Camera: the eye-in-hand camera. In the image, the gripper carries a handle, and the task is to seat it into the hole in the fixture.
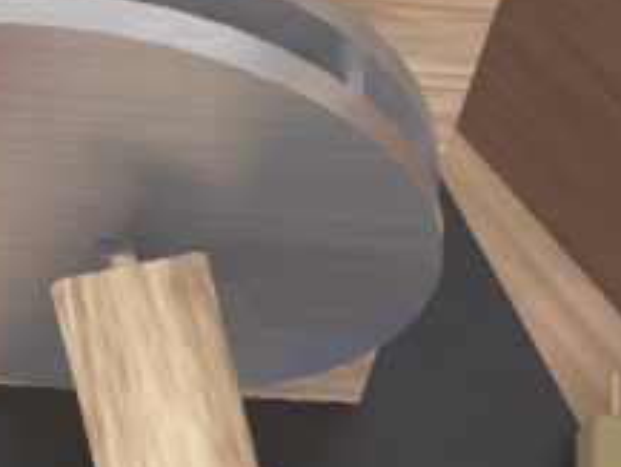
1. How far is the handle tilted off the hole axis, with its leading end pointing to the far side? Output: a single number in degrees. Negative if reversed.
24
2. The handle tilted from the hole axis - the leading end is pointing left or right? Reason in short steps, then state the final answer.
Leading end at (124, 263)
30 mm back along its center line: (150, 369)
If it were straight, that would be at (105, 406)
The difference has a component of 38.0 px right
At about 5.6 px/mm, that's 38.0 / 5.6 = 6.8 mm
Its tail end leans asin(6.8 / 30) = 13° that way, so its leading end points left
=> left
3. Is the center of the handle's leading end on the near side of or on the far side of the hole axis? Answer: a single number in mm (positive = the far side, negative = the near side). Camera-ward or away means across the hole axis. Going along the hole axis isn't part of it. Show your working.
Leading end at (124, 263), hole at (112, 248)
Gap along the axis ≈ 1.4 mm
Pushed straight in, it lands at (125, 257)
Its miss has a component of 7.1 px to the far side
Scale that way ≈ 2.43 px/mm
Offset = 7.1 / 2.43 = 2.9 mm
=> 2.9
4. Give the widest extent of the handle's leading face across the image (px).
29 px
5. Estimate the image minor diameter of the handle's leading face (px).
22 px
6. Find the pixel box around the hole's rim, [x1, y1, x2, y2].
[93, 239, 130, 257]
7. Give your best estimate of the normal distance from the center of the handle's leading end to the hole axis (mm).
4.1 mm
